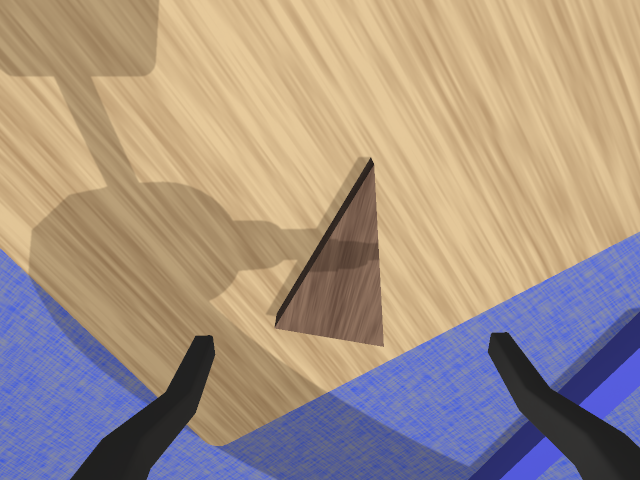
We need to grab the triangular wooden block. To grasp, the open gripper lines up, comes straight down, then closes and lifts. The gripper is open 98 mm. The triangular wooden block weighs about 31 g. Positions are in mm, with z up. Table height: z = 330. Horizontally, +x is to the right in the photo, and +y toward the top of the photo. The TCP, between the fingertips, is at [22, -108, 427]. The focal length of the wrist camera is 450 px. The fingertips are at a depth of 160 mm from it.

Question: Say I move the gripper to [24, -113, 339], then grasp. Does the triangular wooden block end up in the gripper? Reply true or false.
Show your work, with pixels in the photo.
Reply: Open fingertips: [253, 251] and [434, 249]
Their height above the table: 9 mm
Way in: clear.
The fingers overlap it by 7 mm from their tips.
Width at the pads: 34 mm
Once gripped, the pads press on it about 15° from head-on.
Weight: about 31 g
Center of mass: [342, 279], 18 mm horizontally from the middle of where it's gripped
The pads can hold that.
Answer: true

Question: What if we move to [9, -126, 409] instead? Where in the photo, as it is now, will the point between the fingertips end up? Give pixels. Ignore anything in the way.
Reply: [315, 353]

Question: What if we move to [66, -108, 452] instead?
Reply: [498, 394]

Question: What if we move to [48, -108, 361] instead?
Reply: [394, 261]

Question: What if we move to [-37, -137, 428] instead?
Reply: [193, 408]
